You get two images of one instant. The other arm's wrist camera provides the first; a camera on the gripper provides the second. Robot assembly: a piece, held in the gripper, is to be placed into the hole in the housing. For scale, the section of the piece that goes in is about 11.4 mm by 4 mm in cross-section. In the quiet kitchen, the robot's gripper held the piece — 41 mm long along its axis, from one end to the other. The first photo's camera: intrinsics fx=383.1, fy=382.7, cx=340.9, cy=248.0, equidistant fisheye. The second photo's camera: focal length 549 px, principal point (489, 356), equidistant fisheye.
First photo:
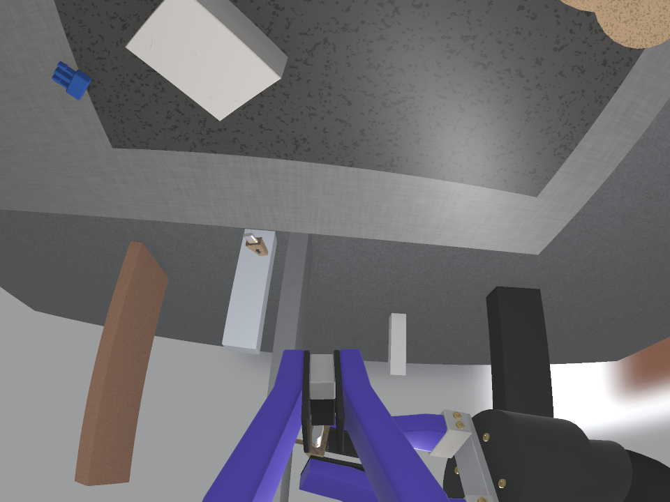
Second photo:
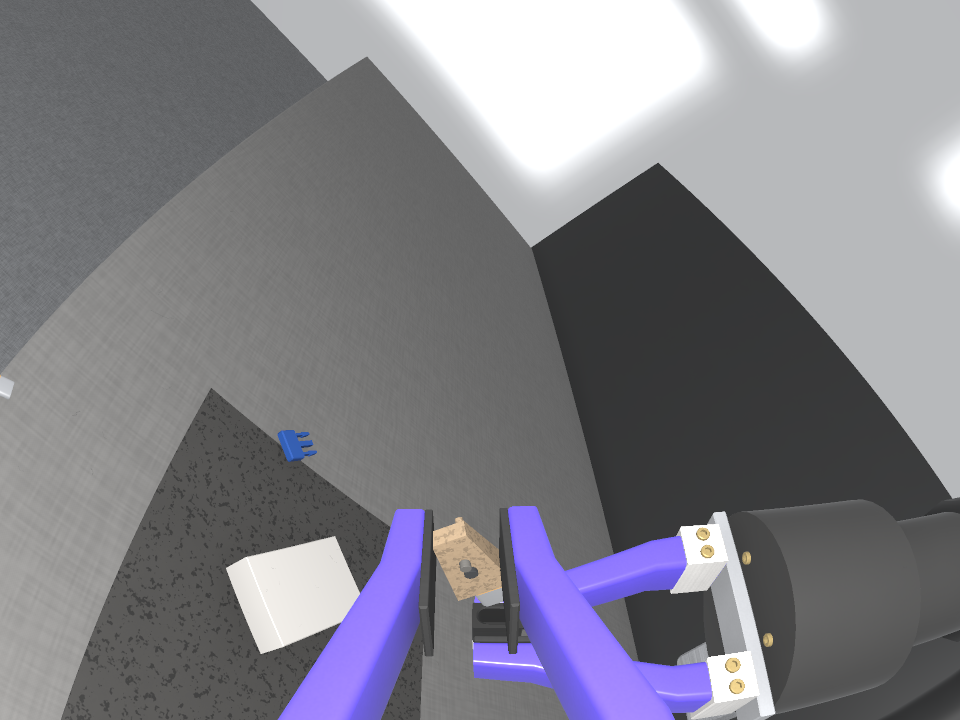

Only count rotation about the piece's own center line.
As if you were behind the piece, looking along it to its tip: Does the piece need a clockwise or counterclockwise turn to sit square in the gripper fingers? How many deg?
7.5 degrees clockwise
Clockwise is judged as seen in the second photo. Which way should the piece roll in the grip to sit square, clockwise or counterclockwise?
Clockwise
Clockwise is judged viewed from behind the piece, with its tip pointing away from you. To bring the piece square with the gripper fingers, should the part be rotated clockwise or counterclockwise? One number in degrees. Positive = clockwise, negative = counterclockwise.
7.5
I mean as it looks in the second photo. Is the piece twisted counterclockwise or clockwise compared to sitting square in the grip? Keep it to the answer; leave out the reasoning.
Counterclockwise
